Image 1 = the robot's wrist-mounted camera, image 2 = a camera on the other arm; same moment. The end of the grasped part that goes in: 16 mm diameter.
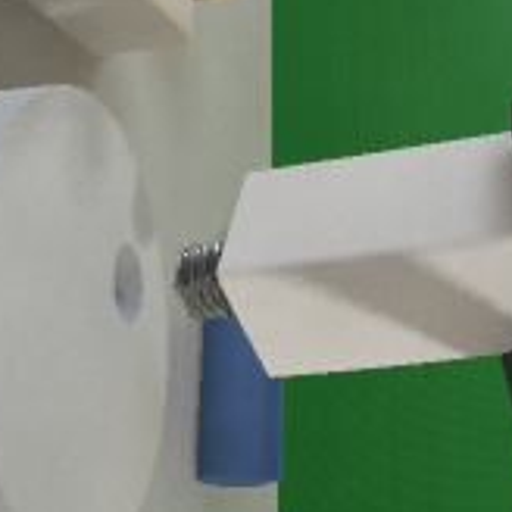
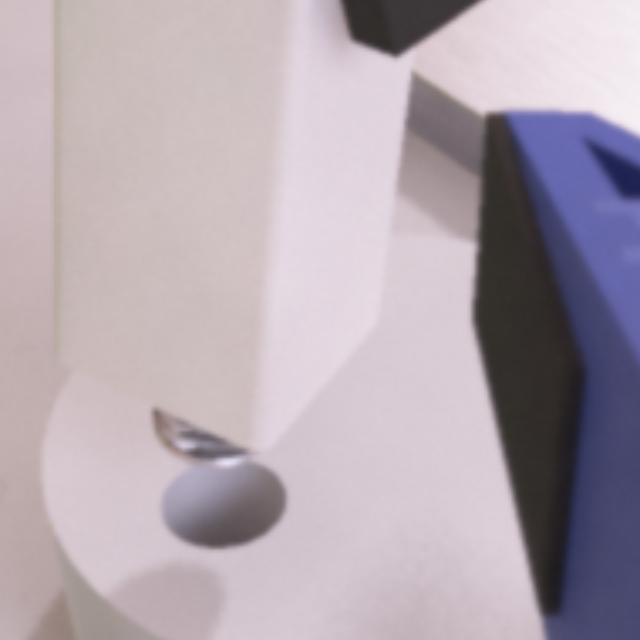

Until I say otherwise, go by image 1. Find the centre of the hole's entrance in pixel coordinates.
[128, 283]

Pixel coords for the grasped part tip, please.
[188, 282]

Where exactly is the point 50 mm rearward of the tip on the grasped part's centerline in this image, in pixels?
[423, 254]

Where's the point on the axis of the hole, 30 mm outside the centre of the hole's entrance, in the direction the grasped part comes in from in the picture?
[265, 277]

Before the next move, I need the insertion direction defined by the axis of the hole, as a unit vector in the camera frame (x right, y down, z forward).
[-0.99, 0.08, 0.13]

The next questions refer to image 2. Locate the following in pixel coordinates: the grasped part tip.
[211, 428]

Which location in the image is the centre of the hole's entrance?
[223, 502]

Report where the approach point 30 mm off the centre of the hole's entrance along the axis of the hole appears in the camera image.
[200, 332]

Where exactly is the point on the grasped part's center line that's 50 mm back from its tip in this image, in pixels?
[233, 112]

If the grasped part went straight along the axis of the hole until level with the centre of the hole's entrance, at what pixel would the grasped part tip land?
[222, 500]

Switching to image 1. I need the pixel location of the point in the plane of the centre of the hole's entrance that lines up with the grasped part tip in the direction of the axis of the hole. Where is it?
[128, 285]

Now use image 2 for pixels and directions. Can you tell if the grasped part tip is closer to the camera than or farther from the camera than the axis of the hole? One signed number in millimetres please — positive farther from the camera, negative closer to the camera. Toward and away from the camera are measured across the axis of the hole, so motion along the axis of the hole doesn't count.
0.3

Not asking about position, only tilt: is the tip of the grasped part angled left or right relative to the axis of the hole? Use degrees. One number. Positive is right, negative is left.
-9

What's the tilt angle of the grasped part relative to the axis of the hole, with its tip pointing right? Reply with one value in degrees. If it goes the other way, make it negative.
-9
